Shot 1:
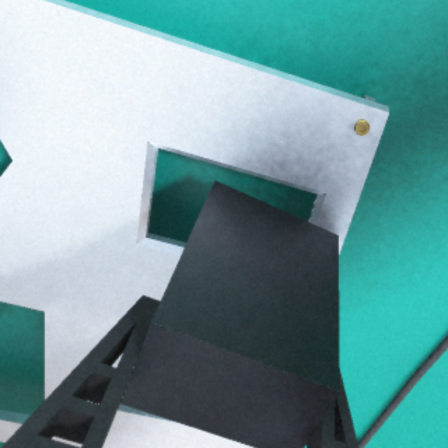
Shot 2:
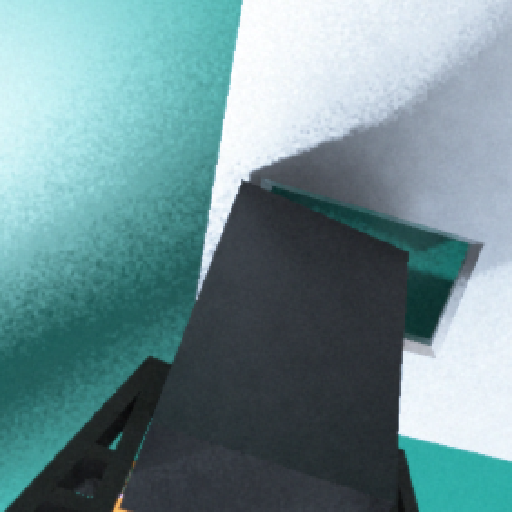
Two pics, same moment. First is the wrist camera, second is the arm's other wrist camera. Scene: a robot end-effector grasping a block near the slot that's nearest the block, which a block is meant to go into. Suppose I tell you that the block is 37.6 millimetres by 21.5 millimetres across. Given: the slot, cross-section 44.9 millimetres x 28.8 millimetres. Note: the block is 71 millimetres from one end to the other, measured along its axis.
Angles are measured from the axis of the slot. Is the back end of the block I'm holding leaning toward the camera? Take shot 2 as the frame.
No.
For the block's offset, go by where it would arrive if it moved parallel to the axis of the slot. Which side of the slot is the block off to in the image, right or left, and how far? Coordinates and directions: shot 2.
Left, 10.9 mm
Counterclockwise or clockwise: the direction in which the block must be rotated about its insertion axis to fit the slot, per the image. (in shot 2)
counterclockwise
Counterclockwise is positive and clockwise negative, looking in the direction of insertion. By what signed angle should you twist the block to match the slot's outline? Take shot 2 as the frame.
+9°
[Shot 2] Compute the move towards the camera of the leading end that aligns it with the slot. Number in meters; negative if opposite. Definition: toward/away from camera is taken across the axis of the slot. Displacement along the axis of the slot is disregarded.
-0.0035
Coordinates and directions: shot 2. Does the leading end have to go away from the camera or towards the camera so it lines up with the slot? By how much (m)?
Away, 0.0035 m
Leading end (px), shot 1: (264, 239)
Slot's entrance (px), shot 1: (228, 219)
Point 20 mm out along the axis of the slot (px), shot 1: (216, 256)
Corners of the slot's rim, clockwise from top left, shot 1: (154, 150), (317, 197), (292, 279), (143, 241)
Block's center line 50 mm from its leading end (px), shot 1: (242, 338)
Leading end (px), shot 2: (309, 255)
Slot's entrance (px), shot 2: (356, 276)
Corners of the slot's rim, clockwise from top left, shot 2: (269, 189), (472, 248), (431, 350), (246, 302)
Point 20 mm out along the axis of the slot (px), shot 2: (350, 325)
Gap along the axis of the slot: 0.0013 m
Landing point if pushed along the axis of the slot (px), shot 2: (310, 252)
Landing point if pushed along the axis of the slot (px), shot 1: (264, 237)
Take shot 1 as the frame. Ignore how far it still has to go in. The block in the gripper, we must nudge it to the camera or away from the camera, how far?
To the camera, 2.3 mm.
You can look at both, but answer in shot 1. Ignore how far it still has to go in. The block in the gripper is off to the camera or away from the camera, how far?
Away from the camera, 2.3 mm.
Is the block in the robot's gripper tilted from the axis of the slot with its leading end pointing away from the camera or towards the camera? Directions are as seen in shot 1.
Away
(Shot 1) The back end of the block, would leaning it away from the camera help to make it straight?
Yes
